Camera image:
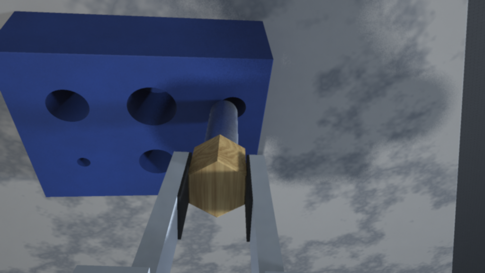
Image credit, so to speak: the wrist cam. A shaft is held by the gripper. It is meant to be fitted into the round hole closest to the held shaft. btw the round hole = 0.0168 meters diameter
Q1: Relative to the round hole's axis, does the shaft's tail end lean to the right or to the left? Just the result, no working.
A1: left

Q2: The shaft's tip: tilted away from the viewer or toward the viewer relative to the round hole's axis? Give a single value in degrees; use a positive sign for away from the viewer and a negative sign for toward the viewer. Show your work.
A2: If it were straight, the shaft would be seen about 40° from end-on
It's seen about 18° from end-on
Its tail end leans 40 - 18 = 22° toward the viewer, so its tip points away from the viewer
Answer: 22

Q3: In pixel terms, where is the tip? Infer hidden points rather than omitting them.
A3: (223, 112)

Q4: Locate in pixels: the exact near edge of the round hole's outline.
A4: (231, 97)

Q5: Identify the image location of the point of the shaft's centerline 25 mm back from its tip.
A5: (222, 127)

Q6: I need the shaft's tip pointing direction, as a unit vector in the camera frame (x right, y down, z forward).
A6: [-0.01, -0.37, 0.93]

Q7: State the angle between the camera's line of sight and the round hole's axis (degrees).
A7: 40

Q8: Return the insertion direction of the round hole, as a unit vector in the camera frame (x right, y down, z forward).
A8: [-0.09, -0.68, 0.73]

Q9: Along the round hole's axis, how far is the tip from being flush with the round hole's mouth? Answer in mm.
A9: 2.4 mm

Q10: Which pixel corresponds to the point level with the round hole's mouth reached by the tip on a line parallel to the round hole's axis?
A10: (223, 109)
